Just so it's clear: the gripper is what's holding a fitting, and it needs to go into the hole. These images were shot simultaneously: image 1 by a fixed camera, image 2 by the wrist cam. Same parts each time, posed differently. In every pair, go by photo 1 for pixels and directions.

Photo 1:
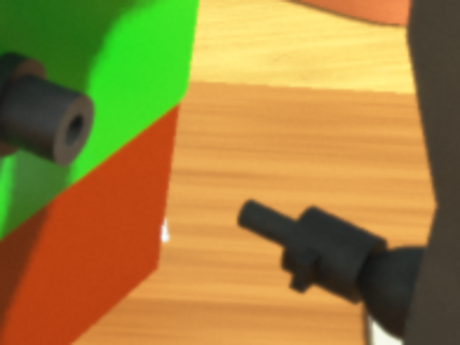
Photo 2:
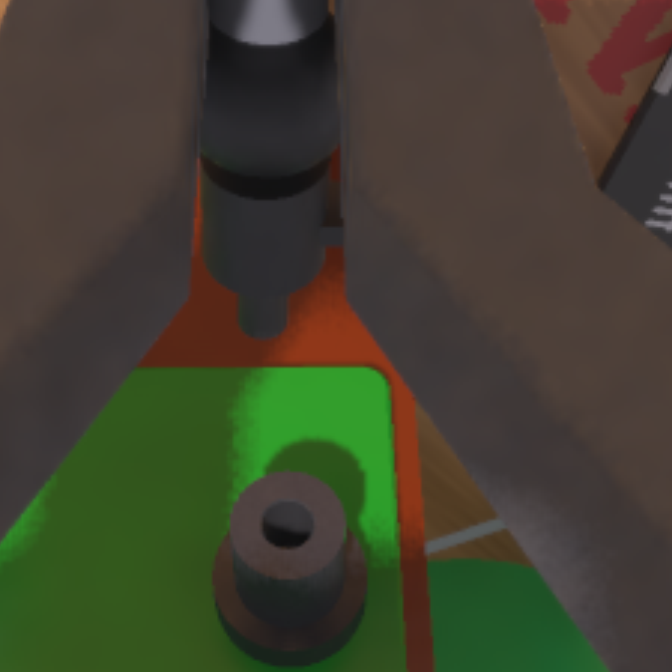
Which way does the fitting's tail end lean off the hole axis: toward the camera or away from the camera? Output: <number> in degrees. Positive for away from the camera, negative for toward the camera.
0

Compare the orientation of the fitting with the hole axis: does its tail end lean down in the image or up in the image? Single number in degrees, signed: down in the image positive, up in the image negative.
4
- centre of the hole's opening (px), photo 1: [74, 130]
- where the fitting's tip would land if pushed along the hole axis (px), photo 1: [78, 146]

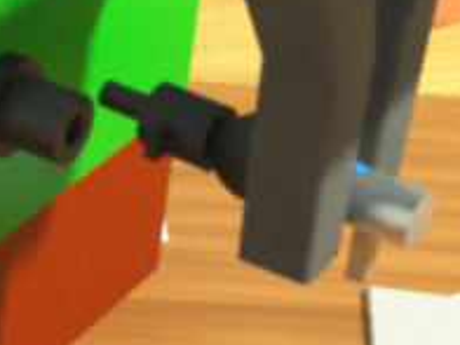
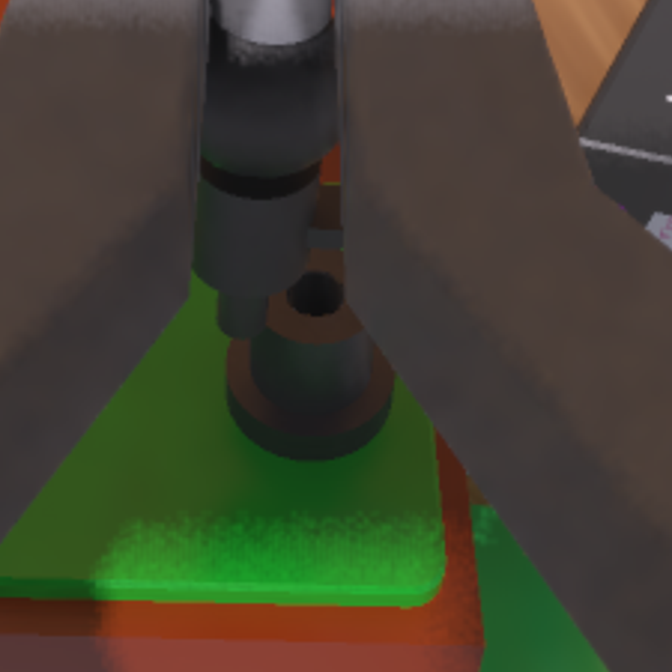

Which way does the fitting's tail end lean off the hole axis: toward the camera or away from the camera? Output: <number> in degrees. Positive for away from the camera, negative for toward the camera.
-2

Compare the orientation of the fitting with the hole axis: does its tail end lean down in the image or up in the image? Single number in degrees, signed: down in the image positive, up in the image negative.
2
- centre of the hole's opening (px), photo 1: [74, 130]
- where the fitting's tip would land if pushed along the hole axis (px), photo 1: [99, 90]
